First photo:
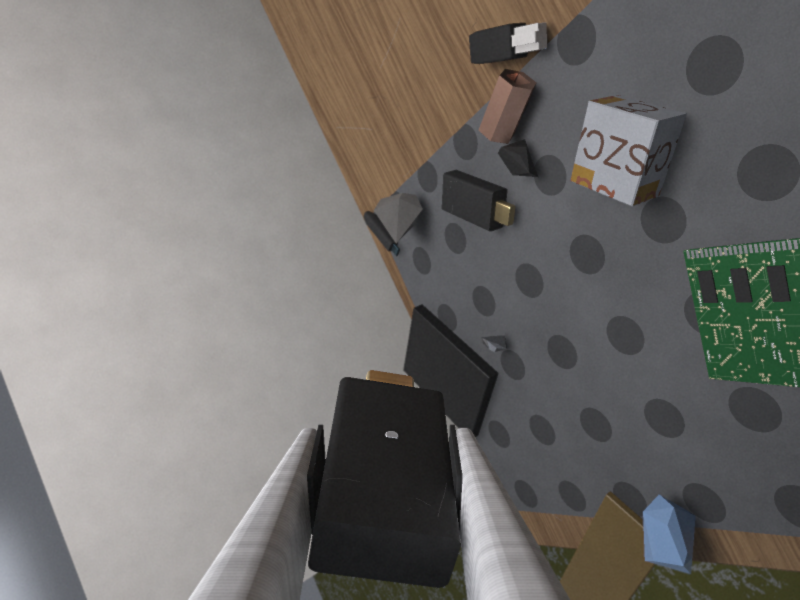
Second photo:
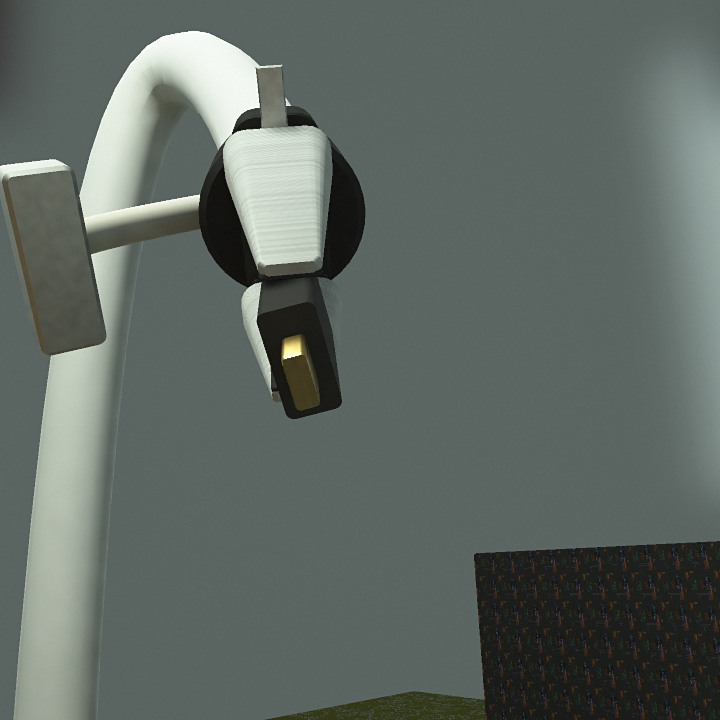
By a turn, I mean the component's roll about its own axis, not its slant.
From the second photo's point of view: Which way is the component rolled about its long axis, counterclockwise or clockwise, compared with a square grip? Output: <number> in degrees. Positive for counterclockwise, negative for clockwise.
+11
